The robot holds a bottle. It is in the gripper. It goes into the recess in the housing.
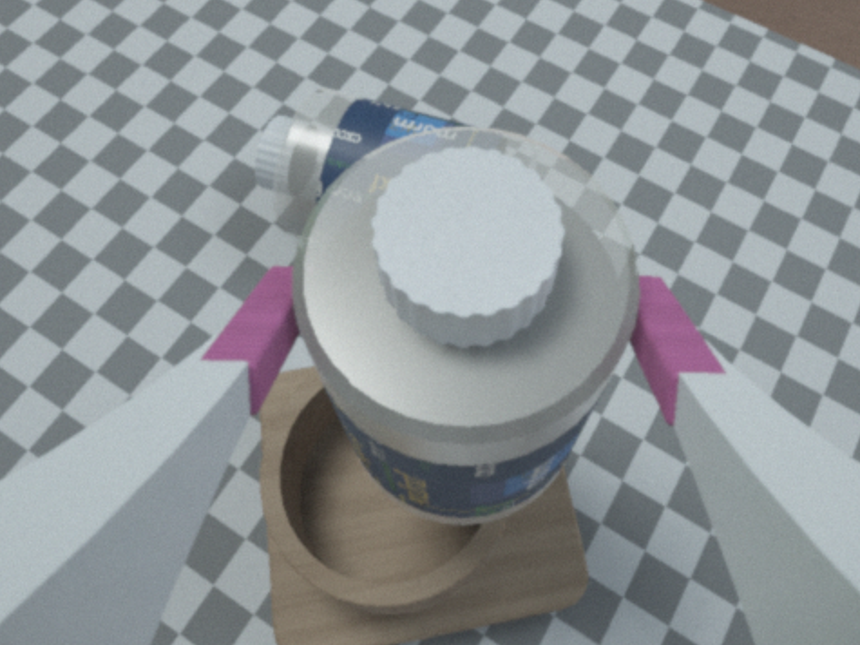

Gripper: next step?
Move the bottle 19.3 mm left and 7.2 mm toward the bottom of the picture. Then slide it straight in.

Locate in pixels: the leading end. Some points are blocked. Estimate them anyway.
[463, 407]

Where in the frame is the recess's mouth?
[388, 465]

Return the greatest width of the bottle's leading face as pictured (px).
208 px

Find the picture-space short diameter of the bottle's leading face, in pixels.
205 px

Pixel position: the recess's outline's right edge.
[496, 466]

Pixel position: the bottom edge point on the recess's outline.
[382, 583]

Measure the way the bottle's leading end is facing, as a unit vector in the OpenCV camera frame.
[-0.02, 0.48, 0.88]

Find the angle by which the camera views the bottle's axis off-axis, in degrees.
16°

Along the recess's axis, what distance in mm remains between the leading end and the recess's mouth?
Can't tell exactly from nearly end-on: roughly 10 to 34 mm. A side view would settle it.

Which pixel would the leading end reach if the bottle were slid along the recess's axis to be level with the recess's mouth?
[462, 438]
